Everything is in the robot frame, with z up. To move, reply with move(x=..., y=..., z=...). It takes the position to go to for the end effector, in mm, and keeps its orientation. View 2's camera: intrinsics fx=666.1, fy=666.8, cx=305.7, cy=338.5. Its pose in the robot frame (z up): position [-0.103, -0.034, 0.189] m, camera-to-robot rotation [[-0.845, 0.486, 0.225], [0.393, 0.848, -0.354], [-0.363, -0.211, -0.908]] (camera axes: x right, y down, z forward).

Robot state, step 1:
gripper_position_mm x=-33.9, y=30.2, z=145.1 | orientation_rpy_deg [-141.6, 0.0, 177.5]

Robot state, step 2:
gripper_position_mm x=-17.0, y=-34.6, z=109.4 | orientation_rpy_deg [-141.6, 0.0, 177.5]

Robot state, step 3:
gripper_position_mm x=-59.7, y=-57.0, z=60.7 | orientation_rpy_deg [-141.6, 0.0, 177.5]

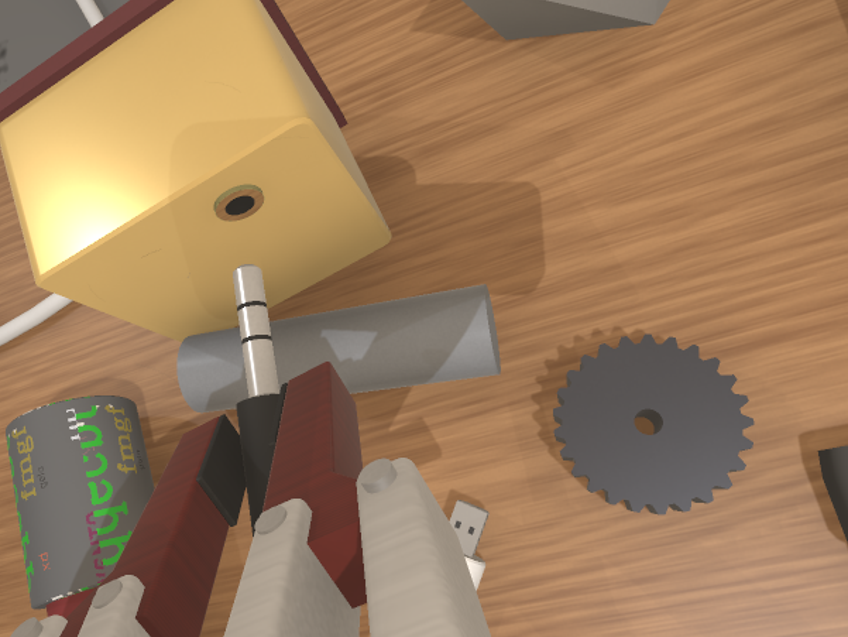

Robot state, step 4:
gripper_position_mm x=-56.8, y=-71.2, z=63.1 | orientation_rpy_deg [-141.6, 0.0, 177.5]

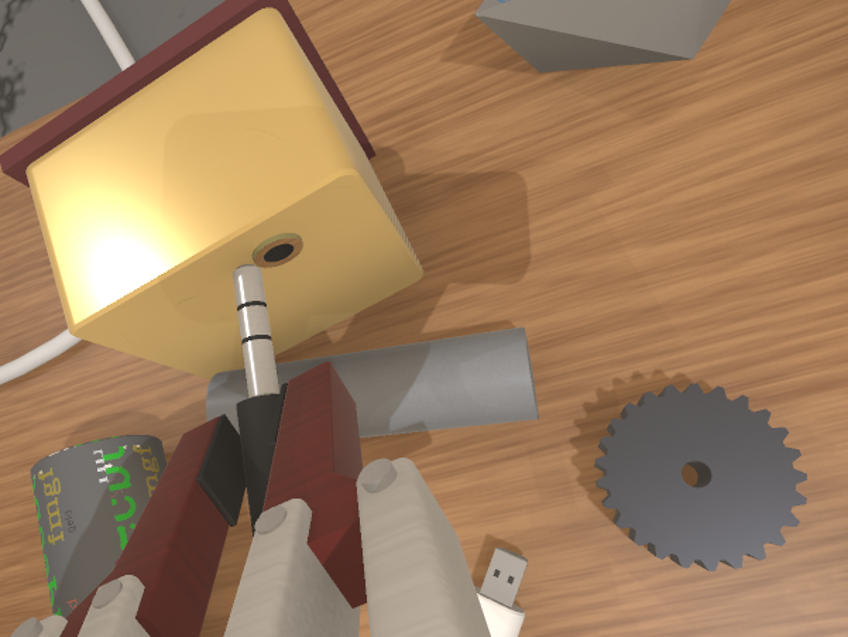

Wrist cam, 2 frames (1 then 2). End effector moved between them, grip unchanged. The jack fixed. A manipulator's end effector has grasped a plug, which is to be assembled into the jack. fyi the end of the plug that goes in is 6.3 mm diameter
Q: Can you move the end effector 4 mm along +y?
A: move(x=-56.8, y=-67.2, z=63.1)
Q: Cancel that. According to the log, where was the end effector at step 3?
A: x=-59.7, y=-57.0, z=60.7
